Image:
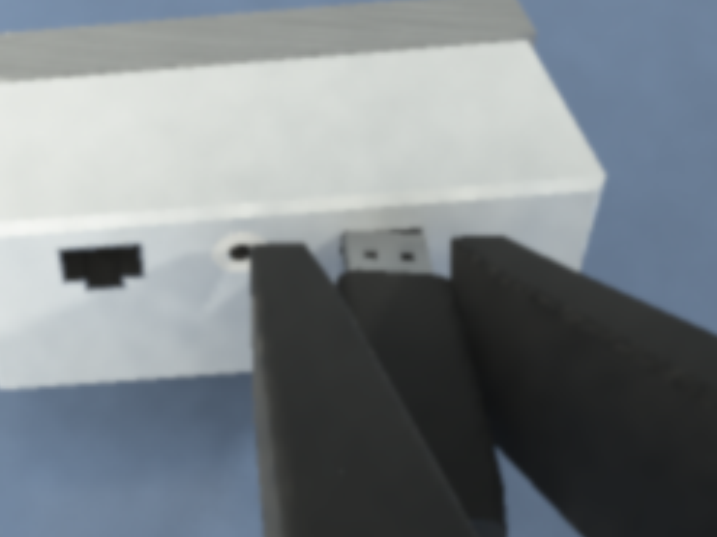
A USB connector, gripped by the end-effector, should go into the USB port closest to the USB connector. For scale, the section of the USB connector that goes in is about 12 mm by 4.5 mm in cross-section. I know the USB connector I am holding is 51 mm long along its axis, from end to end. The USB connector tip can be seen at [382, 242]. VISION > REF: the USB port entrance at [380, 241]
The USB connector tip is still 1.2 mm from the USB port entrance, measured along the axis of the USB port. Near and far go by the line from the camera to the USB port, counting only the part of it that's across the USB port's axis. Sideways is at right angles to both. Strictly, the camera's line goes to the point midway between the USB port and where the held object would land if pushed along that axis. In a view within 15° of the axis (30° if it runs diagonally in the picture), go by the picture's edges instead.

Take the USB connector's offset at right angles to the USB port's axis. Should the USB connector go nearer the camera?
No
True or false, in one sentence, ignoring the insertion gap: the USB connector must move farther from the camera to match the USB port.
True, it must move farther from the camera.
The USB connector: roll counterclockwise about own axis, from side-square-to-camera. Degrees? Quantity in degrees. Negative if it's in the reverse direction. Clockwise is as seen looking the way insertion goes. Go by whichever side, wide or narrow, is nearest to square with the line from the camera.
-13
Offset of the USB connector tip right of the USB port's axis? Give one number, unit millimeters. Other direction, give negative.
0.3
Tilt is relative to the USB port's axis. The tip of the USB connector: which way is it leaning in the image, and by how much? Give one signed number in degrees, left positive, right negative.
-5°
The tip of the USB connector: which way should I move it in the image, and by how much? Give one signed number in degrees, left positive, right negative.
5°
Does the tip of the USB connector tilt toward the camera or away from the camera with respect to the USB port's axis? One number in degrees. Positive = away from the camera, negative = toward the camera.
10
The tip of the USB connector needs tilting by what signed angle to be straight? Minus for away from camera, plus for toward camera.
+10°
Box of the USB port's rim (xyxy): [339, 227, 423, 255]
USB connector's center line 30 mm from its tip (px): [408, 395]
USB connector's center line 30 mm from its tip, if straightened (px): [437, 416]
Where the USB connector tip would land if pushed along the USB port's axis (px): [381, 236]
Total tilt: 11 degrees
